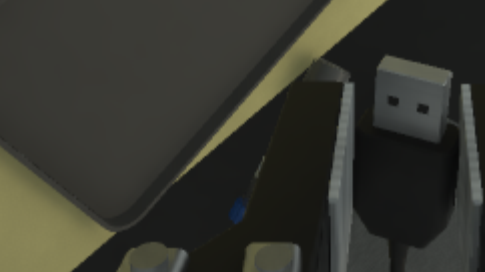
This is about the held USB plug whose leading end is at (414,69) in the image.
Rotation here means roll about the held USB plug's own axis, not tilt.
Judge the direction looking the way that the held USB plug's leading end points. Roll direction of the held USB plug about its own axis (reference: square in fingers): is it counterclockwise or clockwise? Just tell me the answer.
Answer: counterclockwise
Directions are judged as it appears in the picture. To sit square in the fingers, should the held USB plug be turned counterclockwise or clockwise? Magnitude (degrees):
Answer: counterclockwise, 18°
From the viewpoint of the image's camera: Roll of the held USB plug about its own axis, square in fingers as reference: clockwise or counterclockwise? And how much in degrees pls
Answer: clockwise, 18°
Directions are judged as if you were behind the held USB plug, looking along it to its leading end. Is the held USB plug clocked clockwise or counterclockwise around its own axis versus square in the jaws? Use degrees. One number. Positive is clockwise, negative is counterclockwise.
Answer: -18
